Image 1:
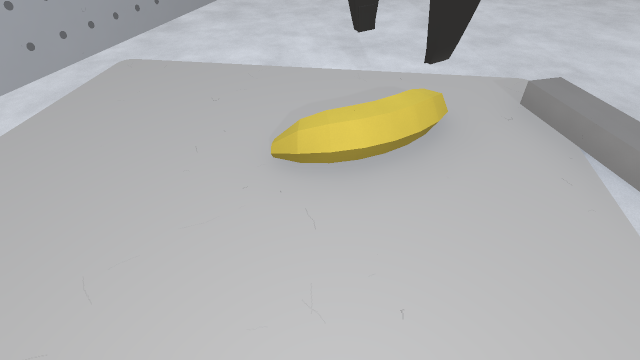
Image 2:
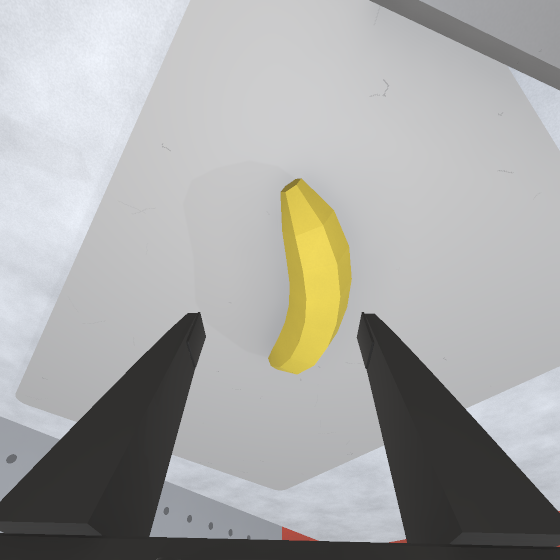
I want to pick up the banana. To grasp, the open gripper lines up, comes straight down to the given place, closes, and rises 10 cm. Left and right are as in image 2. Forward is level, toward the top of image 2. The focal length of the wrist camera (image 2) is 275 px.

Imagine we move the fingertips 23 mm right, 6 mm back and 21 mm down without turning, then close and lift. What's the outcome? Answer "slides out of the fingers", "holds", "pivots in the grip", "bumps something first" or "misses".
misses

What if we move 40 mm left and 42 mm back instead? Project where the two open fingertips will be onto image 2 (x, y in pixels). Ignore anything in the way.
(138, 382) and (266, 383)

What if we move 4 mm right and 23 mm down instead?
(223, 292) and (357, 292)

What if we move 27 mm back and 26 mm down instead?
(222, 327) and (340, 328)

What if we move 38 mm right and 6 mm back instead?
(292, 335) and (446, 336)

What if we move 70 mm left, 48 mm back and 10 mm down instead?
(98, 372) and (214, 373)

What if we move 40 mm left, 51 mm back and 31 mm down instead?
(165, 348) and (269, 348)

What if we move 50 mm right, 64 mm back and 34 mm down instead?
(306, 361) and (408, 361)

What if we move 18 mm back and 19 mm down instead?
(217, 324) and (345, 325)
